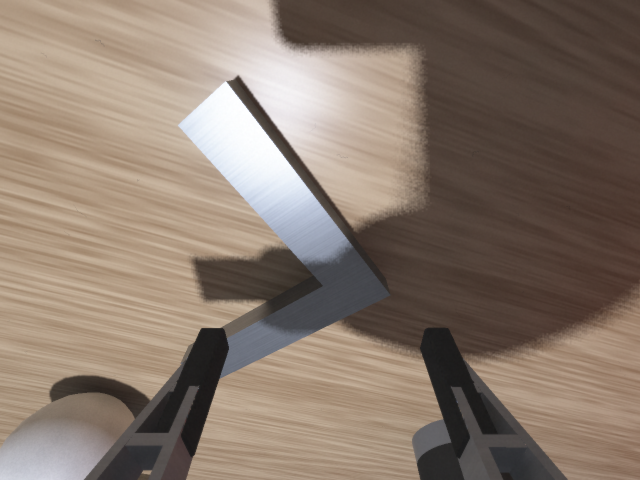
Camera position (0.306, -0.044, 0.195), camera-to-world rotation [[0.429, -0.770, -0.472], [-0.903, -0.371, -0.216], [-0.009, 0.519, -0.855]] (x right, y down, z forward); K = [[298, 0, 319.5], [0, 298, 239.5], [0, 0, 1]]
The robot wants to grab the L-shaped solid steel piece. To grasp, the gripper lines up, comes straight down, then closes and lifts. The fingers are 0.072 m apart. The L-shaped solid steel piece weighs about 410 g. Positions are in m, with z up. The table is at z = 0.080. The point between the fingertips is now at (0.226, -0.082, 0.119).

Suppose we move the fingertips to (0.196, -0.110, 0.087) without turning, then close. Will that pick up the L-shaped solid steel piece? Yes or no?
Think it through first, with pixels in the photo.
Open fingertips: (277, 340) and (413, 340)
Their height above the table: 0.007 m
Way in: a finger hits the L-shaped solid steel piece at (263, 354).
Answer: No

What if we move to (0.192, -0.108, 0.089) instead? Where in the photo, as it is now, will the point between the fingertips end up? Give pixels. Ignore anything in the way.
(339, 348)

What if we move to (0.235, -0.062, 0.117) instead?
(282, 299)
